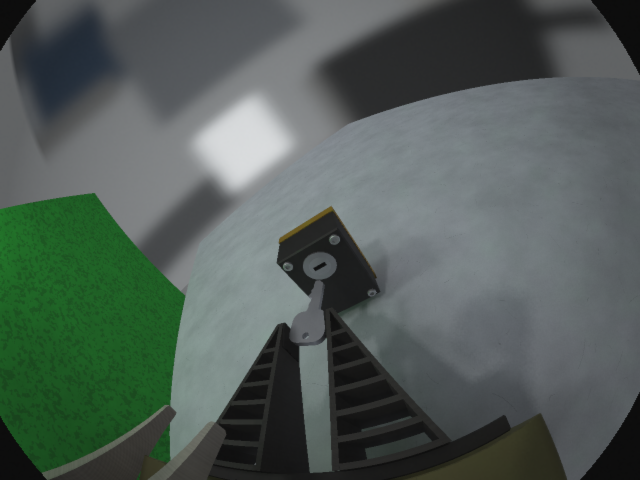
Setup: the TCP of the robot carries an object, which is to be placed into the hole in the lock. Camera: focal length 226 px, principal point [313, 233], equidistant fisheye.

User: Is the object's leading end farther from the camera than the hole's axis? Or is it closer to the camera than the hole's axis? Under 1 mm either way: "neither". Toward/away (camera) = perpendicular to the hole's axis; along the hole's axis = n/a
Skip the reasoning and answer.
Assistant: Farther
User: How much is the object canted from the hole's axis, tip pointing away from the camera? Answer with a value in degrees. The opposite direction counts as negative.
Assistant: -6
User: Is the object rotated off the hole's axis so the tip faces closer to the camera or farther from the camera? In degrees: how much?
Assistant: 6° closer
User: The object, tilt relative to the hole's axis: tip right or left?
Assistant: Right
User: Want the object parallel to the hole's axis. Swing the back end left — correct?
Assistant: No
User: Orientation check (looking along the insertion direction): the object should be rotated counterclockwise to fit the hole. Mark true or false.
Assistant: True
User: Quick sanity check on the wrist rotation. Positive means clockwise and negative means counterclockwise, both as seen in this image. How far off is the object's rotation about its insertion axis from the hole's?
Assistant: 9°
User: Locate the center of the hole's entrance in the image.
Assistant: [319, 266]
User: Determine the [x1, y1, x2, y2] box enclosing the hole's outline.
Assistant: [312, 261, 327, 271]
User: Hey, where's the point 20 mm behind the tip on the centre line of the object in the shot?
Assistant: [313, 307]
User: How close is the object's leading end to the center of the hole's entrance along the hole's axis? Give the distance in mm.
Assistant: 10 mm
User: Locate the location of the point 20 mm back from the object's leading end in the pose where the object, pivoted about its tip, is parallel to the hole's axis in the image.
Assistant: [320, 305]
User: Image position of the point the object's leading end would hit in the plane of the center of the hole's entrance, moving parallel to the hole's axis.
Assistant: [317, 271]
